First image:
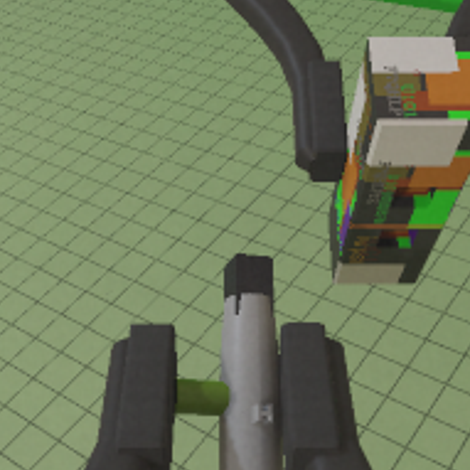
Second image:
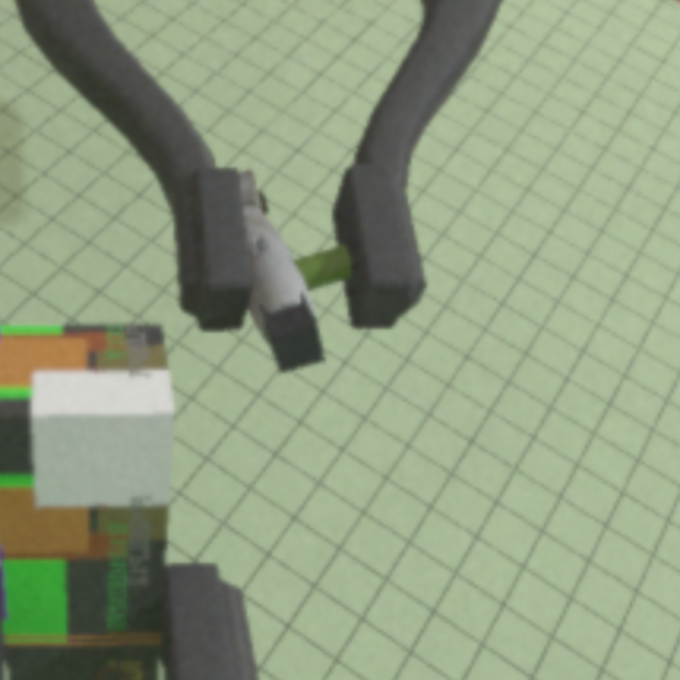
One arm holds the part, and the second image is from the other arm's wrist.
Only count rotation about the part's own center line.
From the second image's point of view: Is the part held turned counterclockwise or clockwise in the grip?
counterclockwise
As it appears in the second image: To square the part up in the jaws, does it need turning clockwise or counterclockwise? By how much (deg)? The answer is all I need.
17° clockwise
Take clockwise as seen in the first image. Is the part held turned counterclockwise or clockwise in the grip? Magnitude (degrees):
17° clockwise
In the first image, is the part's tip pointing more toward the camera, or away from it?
away
